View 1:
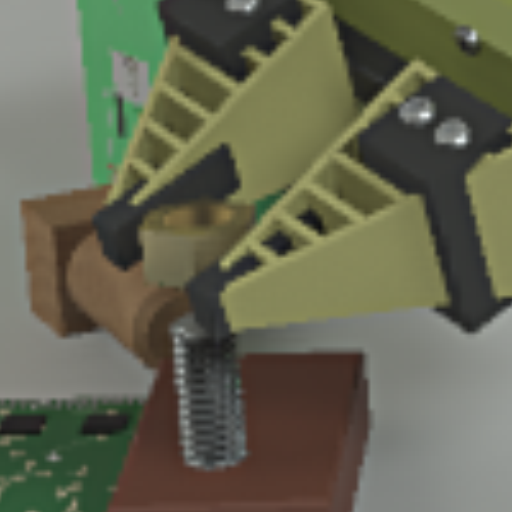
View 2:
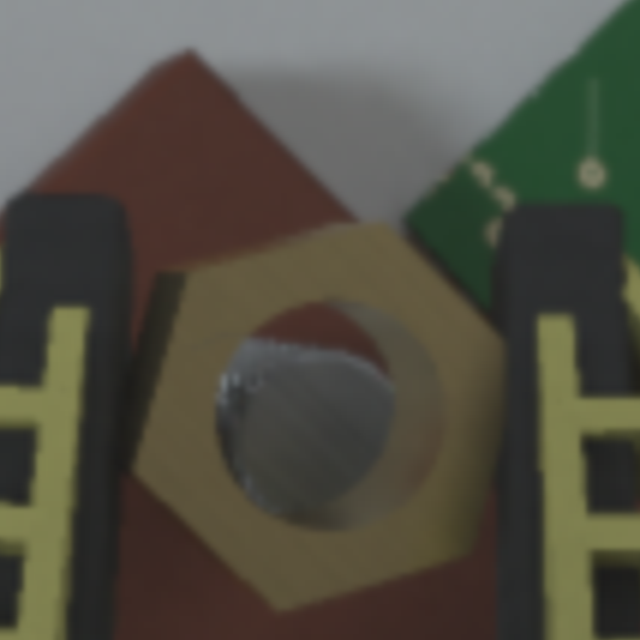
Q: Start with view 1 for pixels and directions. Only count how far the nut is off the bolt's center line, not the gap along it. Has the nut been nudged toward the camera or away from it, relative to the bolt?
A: Toward it

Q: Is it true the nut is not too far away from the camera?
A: Yes

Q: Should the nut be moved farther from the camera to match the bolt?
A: Yes
